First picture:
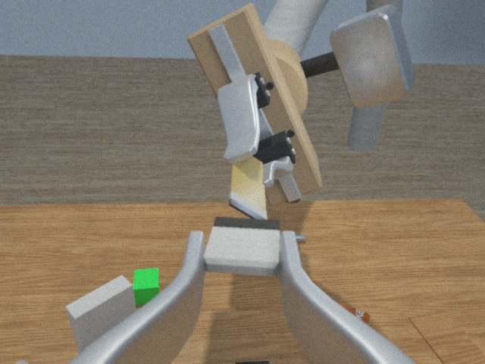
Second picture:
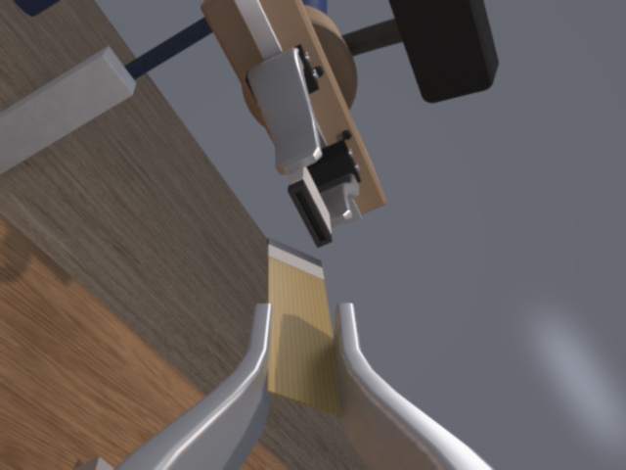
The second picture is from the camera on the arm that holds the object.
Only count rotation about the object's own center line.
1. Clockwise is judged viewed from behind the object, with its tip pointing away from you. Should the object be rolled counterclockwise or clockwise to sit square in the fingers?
Counterclockwise
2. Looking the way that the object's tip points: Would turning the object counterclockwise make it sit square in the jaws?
Yes
